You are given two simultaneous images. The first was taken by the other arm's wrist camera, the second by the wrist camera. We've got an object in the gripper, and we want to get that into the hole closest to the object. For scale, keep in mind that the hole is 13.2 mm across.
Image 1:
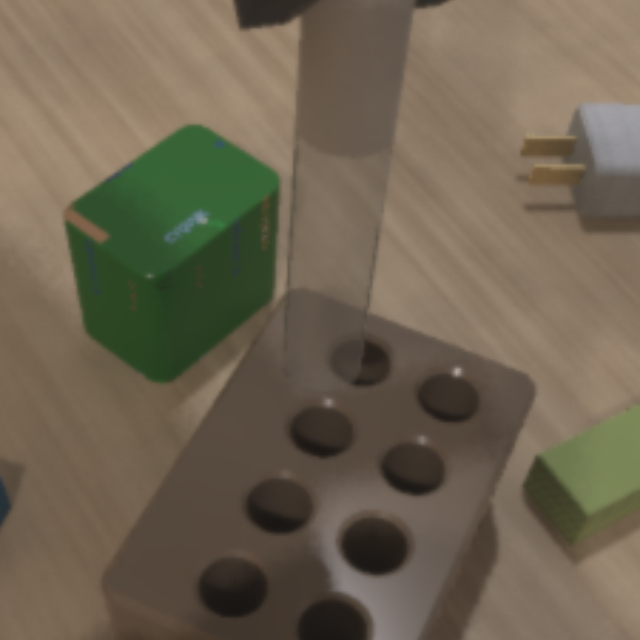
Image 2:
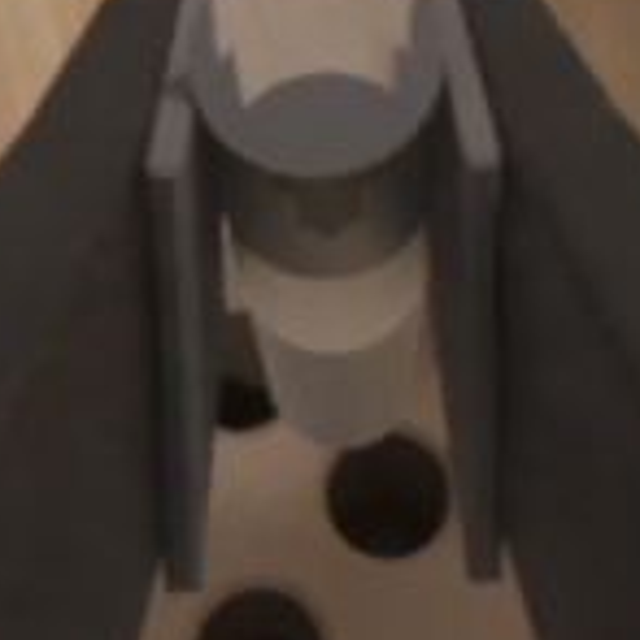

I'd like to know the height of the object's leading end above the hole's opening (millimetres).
40.5 mm
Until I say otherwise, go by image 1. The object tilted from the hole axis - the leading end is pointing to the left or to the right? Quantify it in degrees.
Right, 0.5°
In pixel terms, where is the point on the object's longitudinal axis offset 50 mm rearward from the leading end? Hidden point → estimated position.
[351, 64]
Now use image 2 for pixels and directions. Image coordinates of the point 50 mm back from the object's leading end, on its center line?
[330, 230]
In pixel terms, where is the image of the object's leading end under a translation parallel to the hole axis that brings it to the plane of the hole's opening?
[342, 477]
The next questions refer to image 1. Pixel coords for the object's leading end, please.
[320, 367]
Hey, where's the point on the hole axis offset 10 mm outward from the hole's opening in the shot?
[281, 473]
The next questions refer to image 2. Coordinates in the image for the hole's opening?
[387, 492]
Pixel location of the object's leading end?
[342, 376]
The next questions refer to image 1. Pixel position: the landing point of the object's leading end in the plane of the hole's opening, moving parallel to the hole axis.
[304, 504]
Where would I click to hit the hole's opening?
[279, 502]
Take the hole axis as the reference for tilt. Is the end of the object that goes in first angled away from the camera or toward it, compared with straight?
toward
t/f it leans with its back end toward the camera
false
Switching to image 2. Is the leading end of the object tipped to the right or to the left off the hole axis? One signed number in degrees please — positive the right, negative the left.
0.8
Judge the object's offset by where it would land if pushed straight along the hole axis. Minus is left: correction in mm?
4.7 mm
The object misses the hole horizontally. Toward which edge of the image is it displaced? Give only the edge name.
left
